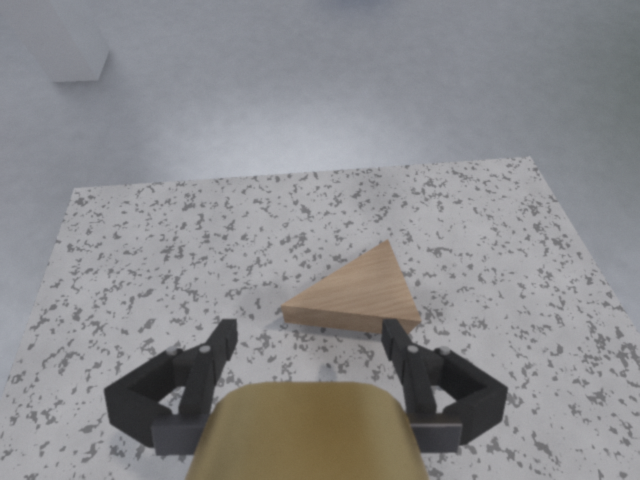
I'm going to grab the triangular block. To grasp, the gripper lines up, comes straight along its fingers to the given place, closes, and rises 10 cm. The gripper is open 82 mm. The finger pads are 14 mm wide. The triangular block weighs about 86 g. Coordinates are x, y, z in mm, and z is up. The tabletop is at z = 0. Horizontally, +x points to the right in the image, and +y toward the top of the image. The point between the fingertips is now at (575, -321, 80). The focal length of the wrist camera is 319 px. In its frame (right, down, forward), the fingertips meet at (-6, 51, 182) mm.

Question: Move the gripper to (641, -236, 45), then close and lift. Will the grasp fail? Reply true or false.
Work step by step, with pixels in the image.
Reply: Open fingertips: (343, 236) and (444, 237)
Their height above the table: 45 mm
Way in: clear.
The fingers overlap it by 7 mm from their tips.
They meet a corner or a slope.
That's too steep for friction to hold.
Answer: true

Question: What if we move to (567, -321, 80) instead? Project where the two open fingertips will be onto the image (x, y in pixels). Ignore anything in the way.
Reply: (223, 329) and (367, 329)

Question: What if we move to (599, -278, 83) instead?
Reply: (284, 261) and (413, 262)

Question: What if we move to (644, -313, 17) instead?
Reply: (346, 342) and (454, 342)

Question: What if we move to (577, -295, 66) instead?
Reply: (249, 296) and (375, 296)

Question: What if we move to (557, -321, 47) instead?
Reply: (219, 342) and (344, 342)

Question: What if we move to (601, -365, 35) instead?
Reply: (285, 421) and (416, 420)

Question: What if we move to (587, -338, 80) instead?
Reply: (255, 361) and (406, 361)

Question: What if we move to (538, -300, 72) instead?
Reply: (183, 300) and (316, 300)
